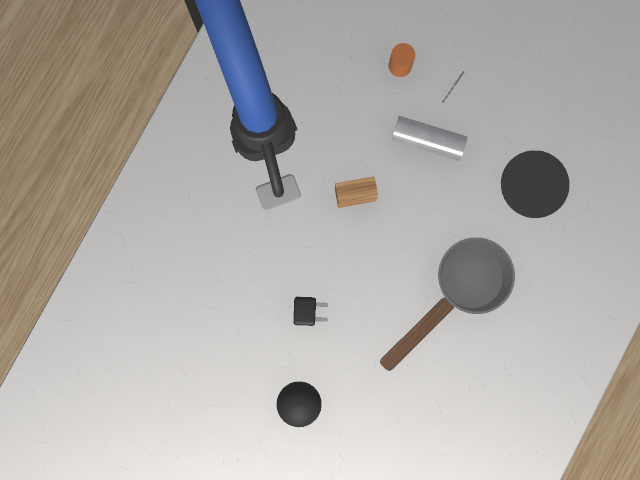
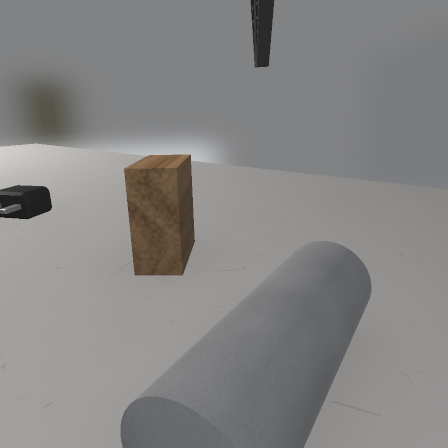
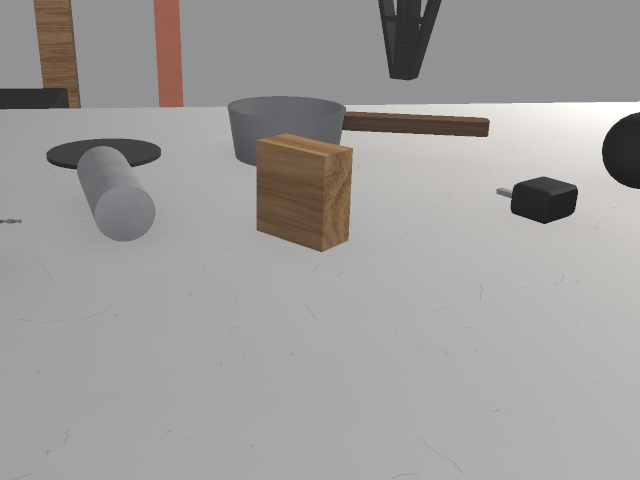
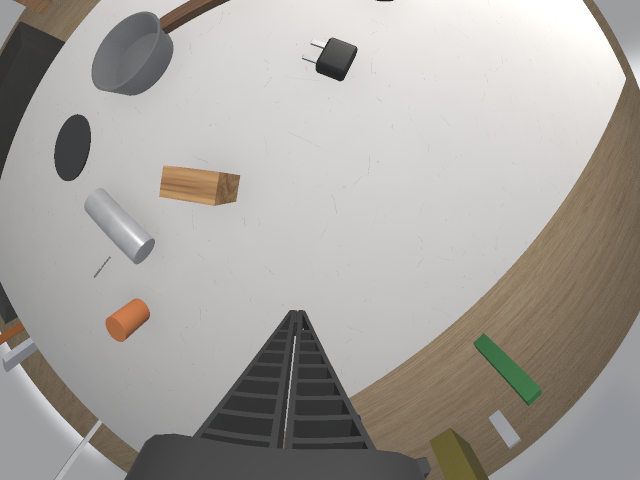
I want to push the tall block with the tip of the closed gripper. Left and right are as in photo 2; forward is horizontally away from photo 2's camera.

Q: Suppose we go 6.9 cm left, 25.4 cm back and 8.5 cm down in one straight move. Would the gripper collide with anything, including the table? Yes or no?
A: No
